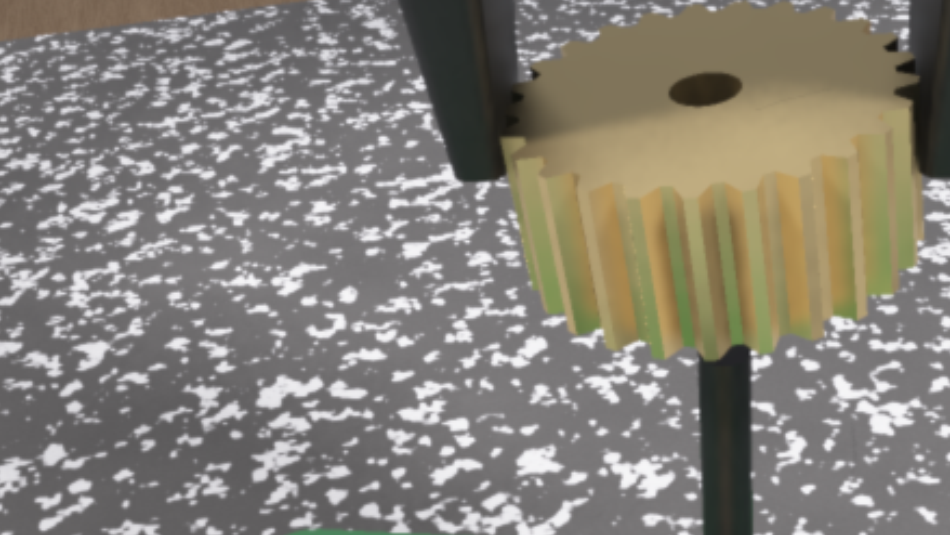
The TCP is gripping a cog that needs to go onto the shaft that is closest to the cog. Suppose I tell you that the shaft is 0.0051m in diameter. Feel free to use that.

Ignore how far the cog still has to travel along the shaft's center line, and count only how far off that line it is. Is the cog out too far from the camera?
No
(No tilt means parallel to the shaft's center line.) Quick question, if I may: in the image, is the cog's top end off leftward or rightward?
It is off 5° leftward.
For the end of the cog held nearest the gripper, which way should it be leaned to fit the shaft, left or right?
right
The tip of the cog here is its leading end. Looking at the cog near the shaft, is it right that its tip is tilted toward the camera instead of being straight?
No
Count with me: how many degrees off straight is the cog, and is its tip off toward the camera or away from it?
5 degrees, away from the camera.
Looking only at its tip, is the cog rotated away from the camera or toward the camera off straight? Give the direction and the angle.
Away from the camera, 5°
